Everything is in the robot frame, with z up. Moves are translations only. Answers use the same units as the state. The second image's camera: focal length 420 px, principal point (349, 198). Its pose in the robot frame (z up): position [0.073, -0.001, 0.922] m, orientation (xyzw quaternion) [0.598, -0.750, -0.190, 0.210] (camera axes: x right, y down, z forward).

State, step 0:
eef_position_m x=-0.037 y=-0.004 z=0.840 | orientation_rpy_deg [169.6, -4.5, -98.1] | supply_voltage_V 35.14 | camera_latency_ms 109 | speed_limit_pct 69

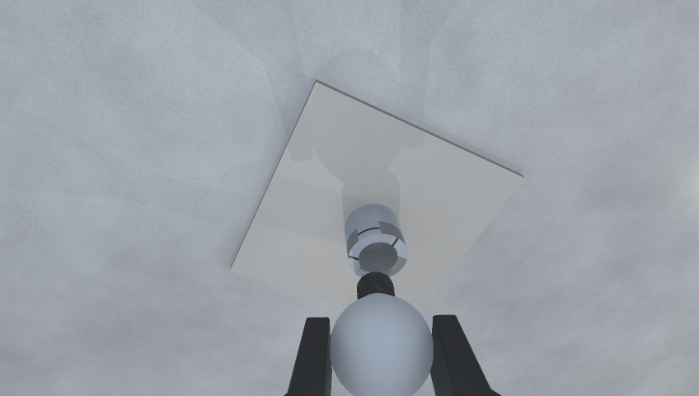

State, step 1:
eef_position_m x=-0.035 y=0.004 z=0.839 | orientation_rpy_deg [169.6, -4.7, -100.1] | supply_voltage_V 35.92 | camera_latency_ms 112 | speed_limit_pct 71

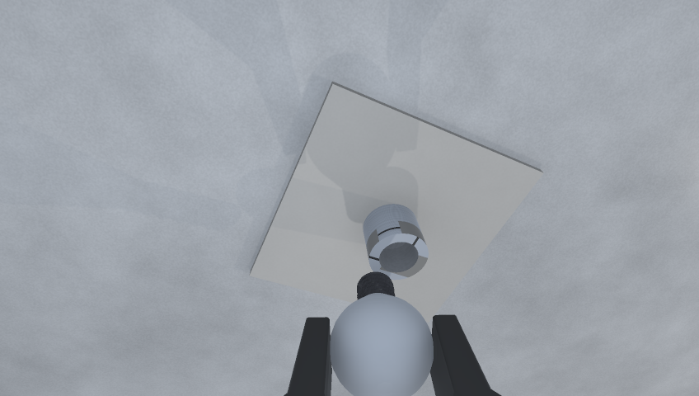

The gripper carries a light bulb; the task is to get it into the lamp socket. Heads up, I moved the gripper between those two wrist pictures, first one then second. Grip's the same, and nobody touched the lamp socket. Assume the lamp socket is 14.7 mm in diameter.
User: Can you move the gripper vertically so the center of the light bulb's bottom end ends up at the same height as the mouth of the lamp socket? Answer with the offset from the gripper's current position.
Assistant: x=0.000 y=0.000 z=-0.003
